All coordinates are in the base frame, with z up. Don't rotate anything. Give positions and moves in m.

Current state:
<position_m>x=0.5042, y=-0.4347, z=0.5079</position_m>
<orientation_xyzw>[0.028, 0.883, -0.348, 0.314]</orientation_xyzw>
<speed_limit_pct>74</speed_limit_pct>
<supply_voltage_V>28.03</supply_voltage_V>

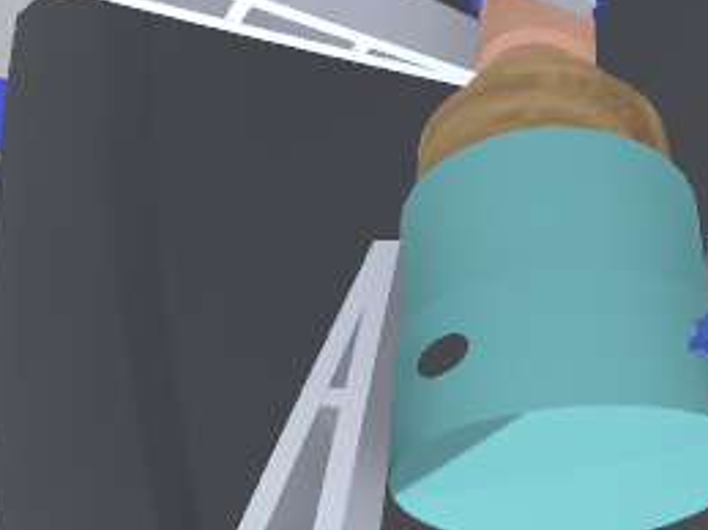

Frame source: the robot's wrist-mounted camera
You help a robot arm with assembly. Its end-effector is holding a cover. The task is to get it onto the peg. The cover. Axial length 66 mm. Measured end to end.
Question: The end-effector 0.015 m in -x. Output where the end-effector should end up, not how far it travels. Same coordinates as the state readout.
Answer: x=0.4892, y=-0.4347, z=0.5079

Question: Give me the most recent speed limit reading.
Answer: 74%
